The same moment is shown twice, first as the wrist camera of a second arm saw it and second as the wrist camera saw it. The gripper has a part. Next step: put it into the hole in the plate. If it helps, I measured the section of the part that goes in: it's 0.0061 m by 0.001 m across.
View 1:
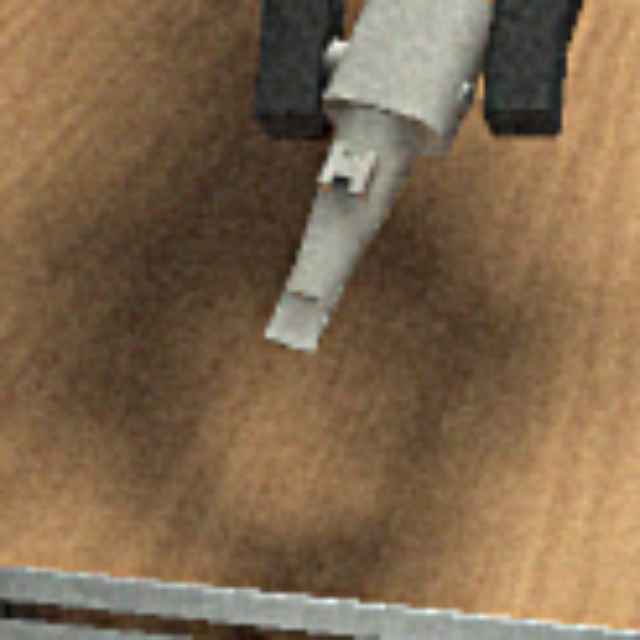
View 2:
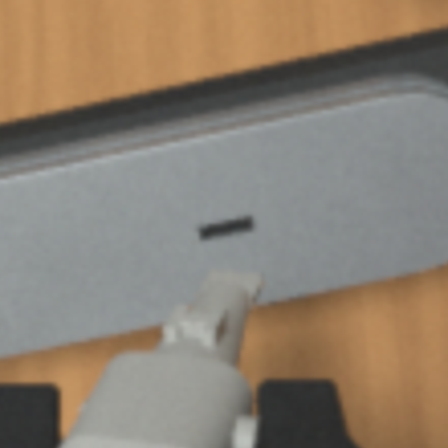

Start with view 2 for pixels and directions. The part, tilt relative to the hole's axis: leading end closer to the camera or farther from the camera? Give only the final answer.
Closer
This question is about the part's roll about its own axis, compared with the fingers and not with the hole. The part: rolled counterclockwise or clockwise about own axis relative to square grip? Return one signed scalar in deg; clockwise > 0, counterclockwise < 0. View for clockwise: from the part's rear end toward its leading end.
-0.7
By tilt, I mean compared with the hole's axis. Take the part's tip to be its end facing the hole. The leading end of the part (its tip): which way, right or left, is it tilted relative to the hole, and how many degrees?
Right, 16.2°
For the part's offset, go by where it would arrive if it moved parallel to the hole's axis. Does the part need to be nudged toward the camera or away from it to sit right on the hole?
Away from it
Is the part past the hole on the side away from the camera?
No
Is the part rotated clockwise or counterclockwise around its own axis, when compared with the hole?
Clockwise
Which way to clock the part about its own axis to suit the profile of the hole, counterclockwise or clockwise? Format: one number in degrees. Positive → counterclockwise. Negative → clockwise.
11.8
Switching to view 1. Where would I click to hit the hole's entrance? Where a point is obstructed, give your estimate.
(270, 606)
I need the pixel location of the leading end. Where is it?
(288, 346)
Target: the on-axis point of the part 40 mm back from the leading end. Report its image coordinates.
(423, 39)
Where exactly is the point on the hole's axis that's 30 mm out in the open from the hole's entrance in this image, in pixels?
(300, 350)
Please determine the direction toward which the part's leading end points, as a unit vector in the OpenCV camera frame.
[-0.39, 0.90, -0.17]
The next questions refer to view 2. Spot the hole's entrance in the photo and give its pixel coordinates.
(226, 228)
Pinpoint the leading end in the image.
(237, 275)
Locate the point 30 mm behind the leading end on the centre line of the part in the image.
(172, 409)
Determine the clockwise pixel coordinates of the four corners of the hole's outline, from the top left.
(200, 228), (250, 218), (252, 228), (202, 239)
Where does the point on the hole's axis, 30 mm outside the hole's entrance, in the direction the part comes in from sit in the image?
(240, 321)
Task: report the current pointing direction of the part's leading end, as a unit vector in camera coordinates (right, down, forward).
[0.27, -0.48, 0.83]
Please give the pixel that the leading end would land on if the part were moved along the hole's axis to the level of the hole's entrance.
(224, 190)
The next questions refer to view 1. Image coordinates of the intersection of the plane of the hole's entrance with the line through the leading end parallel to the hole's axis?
(258, 600)
